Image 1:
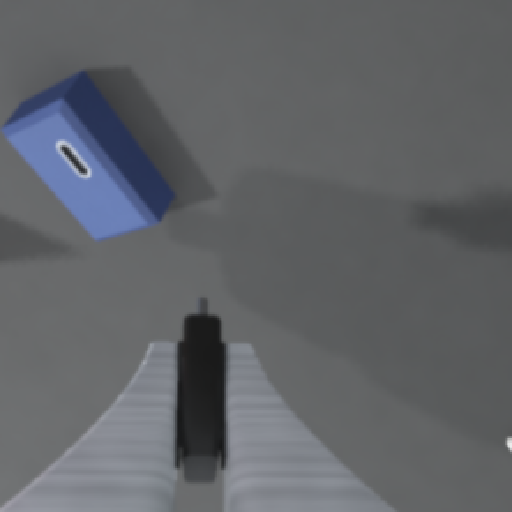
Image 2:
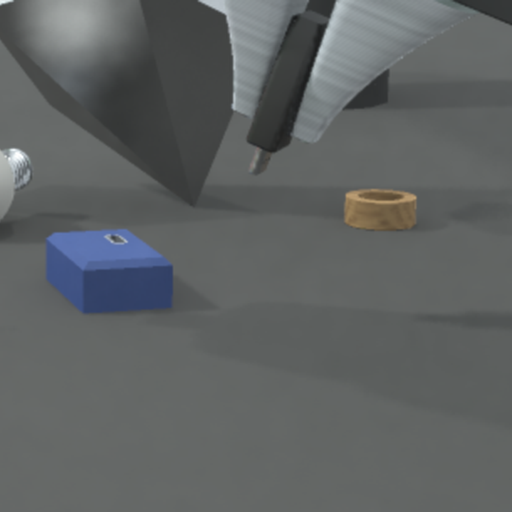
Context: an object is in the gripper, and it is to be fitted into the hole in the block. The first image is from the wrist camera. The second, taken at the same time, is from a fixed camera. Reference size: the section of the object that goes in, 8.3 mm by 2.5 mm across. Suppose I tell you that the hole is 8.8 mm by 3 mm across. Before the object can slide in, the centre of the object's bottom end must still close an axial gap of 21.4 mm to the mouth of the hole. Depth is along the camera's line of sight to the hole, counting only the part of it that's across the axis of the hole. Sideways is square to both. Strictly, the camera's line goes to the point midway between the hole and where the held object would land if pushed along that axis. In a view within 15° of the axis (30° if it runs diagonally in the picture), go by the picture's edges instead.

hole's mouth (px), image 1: (74, 159)
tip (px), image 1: (201, 309)
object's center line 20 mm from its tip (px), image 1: (201, 388)
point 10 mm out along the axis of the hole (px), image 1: (54, 189)
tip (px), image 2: (256, 171)
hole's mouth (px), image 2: (116, 239)
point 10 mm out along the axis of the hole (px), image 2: (116, 198)
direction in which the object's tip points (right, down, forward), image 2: [-0.33, 0.87, 0.36]
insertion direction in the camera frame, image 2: [-0.02, 0.96, 0.30]
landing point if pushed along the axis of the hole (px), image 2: (254, 262)
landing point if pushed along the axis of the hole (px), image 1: (233, 239)

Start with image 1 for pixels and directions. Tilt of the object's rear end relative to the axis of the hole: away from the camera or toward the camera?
toward

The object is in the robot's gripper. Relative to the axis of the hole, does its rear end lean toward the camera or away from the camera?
toward

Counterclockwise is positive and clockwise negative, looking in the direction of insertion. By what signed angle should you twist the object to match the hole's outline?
+36°

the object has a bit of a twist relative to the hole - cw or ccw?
cw

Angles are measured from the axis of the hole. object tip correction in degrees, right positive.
17

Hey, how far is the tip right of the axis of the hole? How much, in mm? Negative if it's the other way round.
+39.3
